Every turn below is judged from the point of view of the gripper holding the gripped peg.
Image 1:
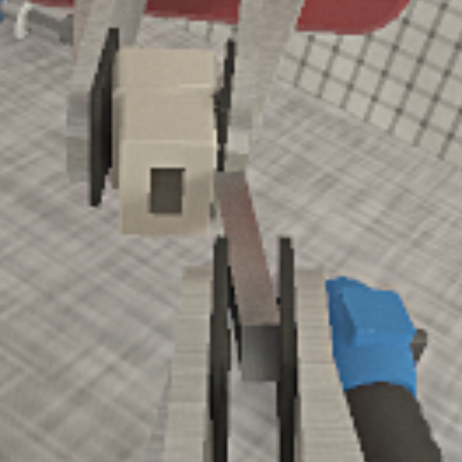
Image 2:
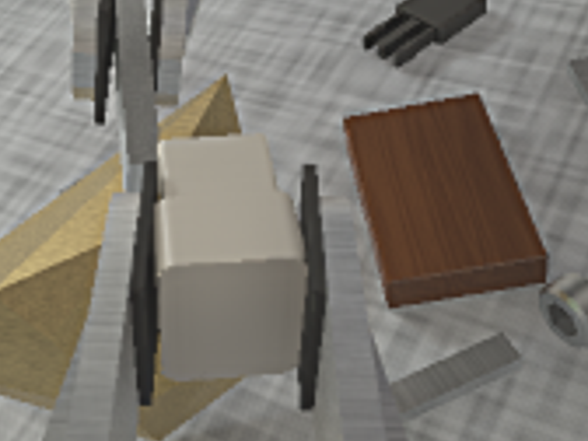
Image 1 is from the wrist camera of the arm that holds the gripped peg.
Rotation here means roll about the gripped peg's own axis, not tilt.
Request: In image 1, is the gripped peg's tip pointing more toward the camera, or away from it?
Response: away
